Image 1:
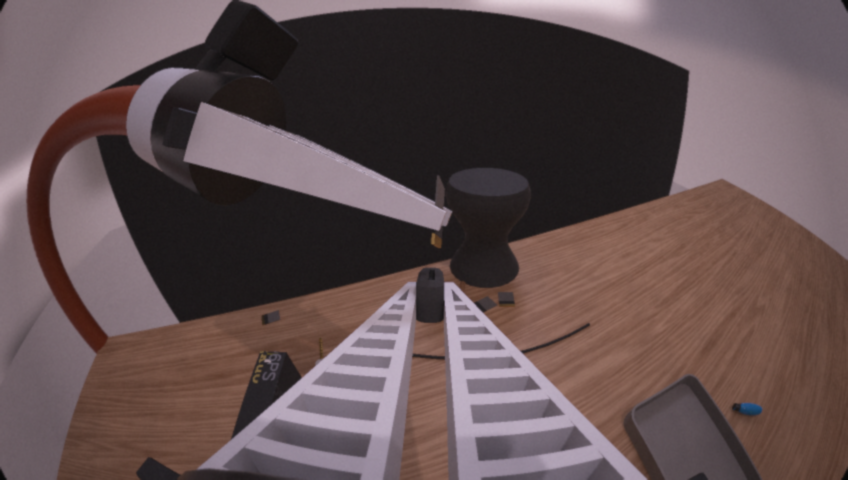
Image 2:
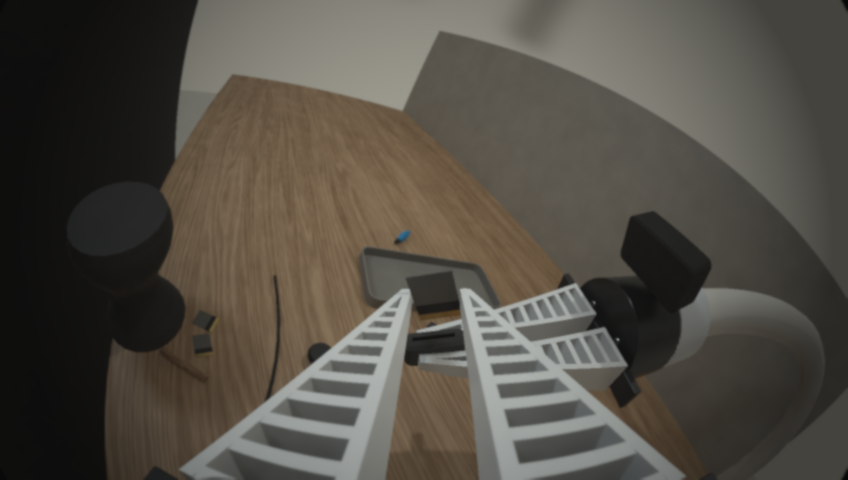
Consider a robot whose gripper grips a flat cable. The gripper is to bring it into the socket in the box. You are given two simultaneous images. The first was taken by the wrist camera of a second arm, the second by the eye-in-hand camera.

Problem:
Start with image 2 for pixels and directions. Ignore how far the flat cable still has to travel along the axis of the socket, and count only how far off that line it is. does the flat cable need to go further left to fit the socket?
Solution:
yes
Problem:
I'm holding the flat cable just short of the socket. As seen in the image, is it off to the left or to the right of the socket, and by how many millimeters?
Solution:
To the right, 4.0 mm
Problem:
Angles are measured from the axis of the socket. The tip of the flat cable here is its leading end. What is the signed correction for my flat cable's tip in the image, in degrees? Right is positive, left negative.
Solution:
-11°
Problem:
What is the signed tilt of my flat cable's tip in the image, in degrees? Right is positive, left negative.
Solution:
11°
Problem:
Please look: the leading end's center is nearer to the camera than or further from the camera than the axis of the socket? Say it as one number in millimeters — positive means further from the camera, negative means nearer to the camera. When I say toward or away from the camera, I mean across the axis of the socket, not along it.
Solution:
+2.4
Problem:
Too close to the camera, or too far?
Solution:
Too far.
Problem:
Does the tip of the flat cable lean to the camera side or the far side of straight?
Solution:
It leans to the camera side, by 3°.
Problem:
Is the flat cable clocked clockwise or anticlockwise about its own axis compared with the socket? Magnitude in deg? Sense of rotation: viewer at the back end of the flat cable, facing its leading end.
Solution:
9 degrees clockwise
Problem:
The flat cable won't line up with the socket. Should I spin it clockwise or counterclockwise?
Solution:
Spin it 9° counterclockwise.
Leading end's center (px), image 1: (436, 246)
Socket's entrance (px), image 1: (431, 274)
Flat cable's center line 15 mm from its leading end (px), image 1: (439, 211)
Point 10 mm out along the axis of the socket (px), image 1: (431, 251)
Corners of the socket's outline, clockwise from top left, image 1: (429, 269), (434, 269), (434, 279), (428, 279)
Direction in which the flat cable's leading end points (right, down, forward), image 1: [-0.08, 0.99, -0.09]
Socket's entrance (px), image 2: (433, 336)
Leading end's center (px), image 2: (441, 317)
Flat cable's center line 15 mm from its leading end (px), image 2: (434, 295)
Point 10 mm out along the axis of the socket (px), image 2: (433, 324)
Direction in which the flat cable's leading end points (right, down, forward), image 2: [0.24, 0.83, 0.50]
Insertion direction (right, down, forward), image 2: [0.05, 0.83, 0.56]
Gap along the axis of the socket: 13.0 mm
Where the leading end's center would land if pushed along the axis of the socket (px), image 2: (441, 333)
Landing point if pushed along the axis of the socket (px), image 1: (436, 276)
